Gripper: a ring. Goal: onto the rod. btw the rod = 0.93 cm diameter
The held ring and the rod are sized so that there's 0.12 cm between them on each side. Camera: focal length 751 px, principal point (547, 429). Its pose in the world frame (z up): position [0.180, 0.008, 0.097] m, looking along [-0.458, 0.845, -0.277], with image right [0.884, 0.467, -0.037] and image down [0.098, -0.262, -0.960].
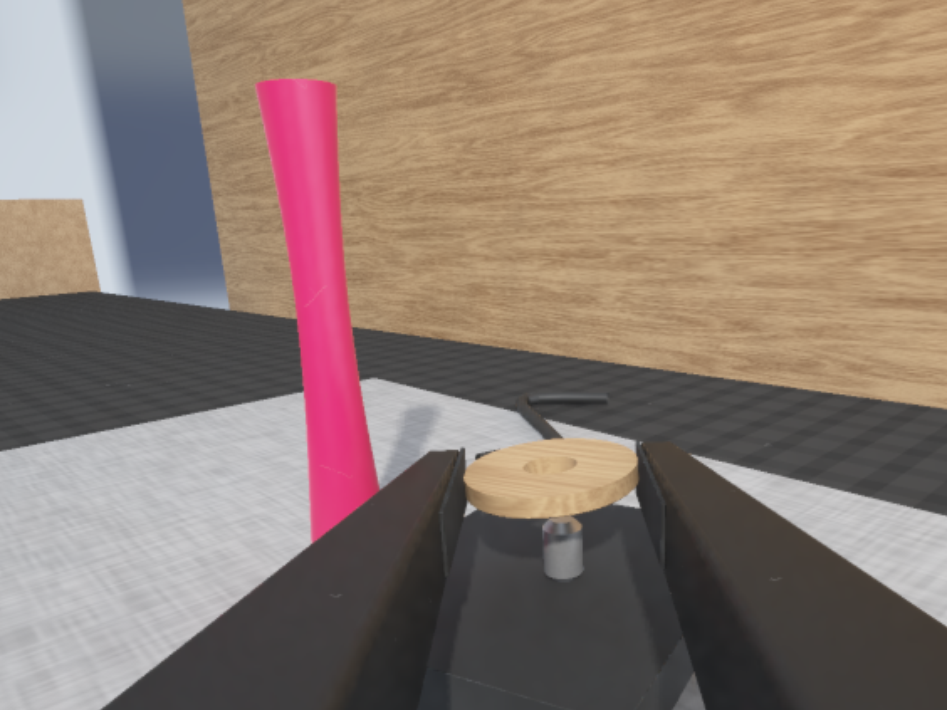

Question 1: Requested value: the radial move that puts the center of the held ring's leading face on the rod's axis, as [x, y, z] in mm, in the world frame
[-1.7, 7.2, 0.0]

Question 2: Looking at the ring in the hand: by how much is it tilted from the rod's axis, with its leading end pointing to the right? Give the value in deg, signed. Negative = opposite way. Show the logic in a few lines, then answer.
Leading end at (552, 484)
10 mm back along its center line: (547, 441)
If it were straight, that would be at (550, 440)
The difference has a component of 3.0 px to the left
At about 4.63 px/mm, that's 3.0 / 4.63 = 0.6 mm
Its top leans asin(0.6 / 10) = 3° that way, so its leading end points to the right
Final answer: 3

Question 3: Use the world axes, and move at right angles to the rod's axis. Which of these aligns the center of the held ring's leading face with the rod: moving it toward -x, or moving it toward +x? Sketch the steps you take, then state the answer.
Move to the right ≈ 1.9 mm, along [0.88, 0.47, 0.00]
Move away from the viewer ≈ 7.2 mm, along [-0.47, 0.88, 0.00]
x: 1.9 × 0.88 + 7.2 × -0.47 = -1.7 mm
Final answer: -x

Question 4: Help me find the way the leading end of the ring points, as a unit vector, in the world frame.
[0.05, 0.03, -1.00]

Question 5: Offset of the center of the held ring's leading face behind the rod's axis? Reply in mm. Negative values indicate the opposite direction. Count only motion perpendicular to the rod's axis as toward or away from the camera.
-7.2

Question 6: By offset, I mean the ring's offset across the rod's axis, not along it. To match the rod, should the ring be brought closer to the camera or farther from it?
Farther
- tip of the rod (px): (561, 518)
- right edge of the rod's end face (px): (573, 518)
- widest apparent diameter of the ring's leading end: 173 px
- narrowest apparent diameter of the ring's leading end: 61 px
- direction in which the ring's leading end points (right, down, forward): [0.10, 0.95, 0.28]
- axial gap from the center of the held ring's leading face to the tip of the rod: 11.2 mm
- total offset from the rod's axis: 7.4 mm
